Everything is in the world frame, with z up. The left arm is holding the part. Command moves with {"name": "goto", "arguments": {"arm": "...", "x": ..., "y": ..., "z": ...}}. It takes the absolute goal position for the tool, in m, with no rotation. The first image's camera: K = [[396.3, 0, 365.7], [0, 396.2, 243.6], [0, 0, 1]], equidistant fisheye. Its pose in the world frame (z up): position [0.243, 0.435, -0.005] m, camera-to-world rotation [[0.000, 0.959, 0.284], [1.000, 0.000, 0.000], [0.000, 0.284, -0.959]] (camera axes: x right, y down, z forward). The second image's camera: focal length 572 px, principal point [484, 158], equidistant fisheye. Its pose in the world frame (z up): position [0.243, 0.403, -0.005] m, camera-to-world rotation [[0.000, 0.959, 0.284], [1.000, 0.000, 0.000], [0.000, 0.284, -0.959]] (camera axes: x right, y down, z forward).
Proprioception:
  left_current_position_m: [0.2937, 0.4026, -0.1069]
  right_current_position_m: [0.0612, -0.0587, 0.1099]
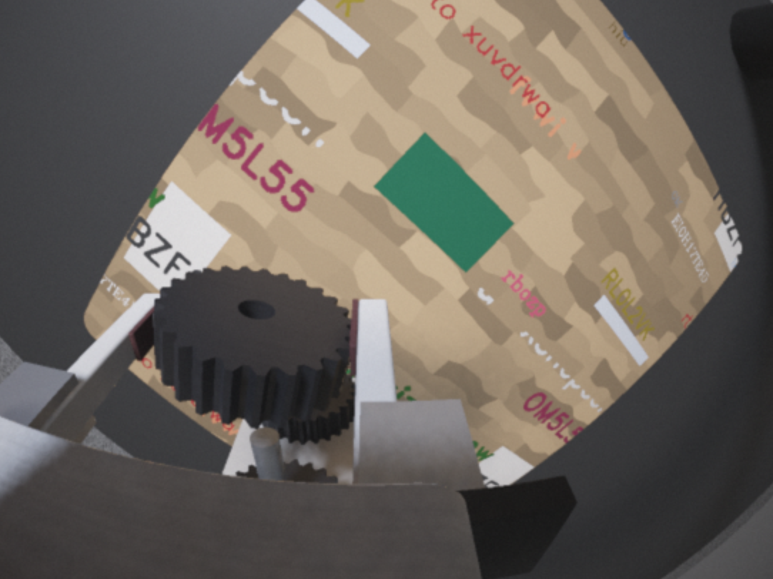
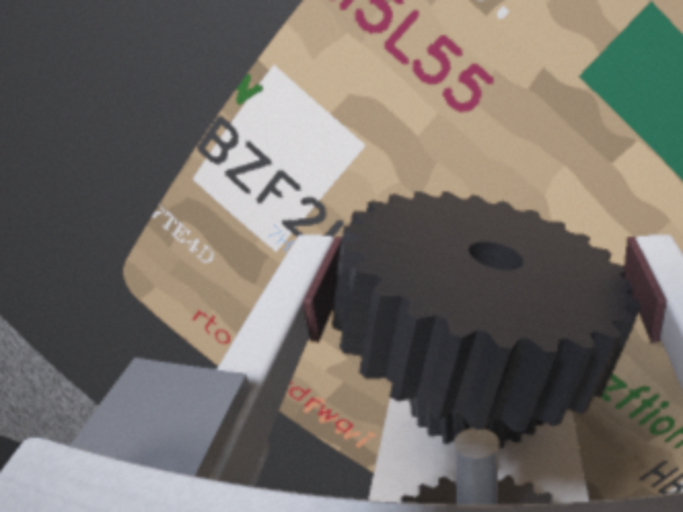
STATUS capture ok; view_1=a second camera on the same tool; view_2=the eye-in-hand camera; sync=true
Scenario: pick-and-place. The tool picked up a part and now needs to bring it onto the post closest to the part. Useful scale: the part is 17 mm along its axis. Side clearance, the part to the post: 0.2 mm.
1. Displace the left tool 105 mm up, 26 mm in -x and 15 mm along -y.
{"name": "goto", "arguments": {"arm": "left", "x": 0.2677, "y": 0.3876, "z": -0.0019}}

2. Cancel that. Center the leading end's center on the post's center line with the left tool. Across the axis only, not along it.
{"name": "goto", "arguments": {"arm": "left", "x": 0.2937, "y": 0.4027, "z": -0.1063}}
